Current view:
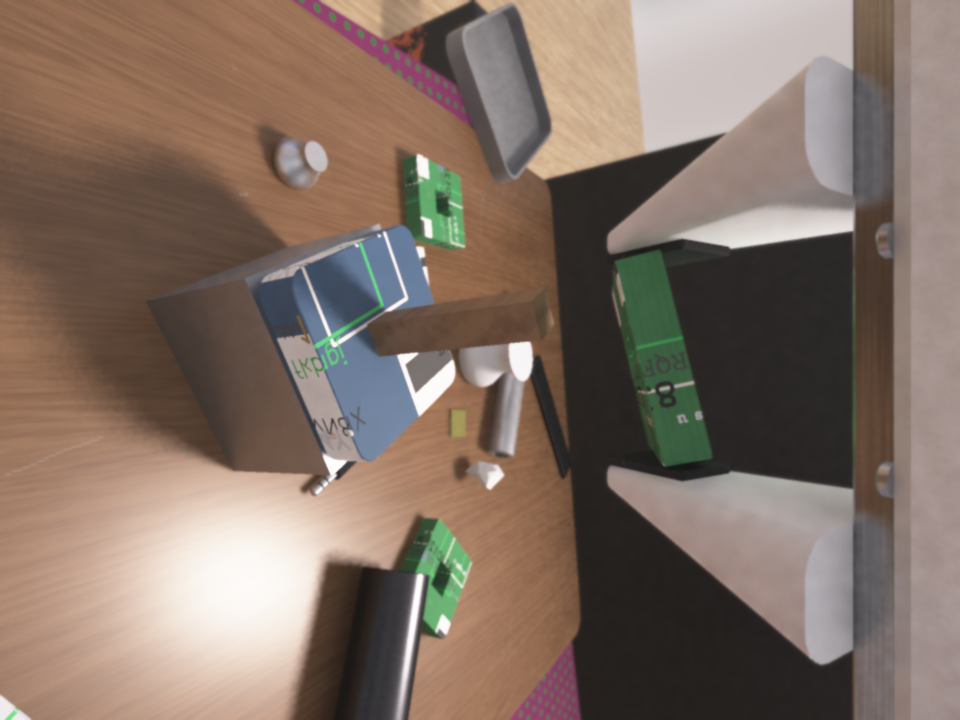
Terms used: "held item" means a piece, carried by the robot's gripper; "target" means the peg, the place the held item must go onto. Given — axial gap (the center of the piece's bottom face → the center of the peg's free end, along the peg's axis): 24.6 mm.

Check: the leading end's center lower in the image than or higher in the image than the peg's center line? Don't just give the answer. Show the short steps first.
Leading end at (633, 366), peg at (543, 313)
Gap along the axis ≈ 24.6 mm
Pushed straight on, it lands at (542, 372)
Its miss has a component of 58.5 px down in the image
Scale that way ≈ 3.64 px/mm
Offset = 58.5 / 3.64 = 16.1 mm
Answer: lower
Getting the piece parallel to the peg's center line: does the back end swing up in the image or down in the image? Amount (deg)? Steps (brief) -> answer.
Leading end at (633, 366)
10 mm back along its center line: (674, 357)
If it were straight, that would be at (675, 363)
The difference has a component of 5.6 px up in the image
At about 4.12 px/mm, that's 5.6 / 4.12 = 1.4 mm
Its back end leans asin(1.4 / 10) = 8° that way, so its leading end points down in the image
Answer: down, 8°
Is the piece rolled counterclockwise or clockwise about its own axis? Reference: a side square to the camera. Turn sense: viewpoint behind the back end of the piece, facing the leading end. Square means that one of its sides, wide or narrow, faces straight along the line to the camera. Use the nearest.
clockwise
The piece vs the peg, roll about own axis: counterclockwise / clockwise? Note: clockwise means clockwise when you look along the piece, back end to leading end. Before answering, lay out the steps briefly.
Across its leading end, its midline runs from (612, 279) to (655, 455)
Matched to the peg, that would run from (615, 280) to (650, 442)
So it's rolled about 26° clockwise
Answer: clockwise
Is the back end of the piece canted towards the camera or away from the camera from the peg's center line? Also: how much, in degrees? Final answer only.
away, 18°
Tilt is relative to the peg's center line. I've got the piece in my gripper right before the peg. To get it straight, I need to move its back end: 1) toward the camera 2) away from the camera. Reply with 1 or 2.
1
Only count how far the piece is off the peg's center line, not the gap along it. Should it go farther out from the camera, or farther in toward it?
Farther out from the camera, 4.5 mm.
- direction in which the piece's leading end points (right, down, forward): [-0.95, 0.22, 0.21]
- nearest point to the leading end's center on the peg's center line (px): (632, 302)
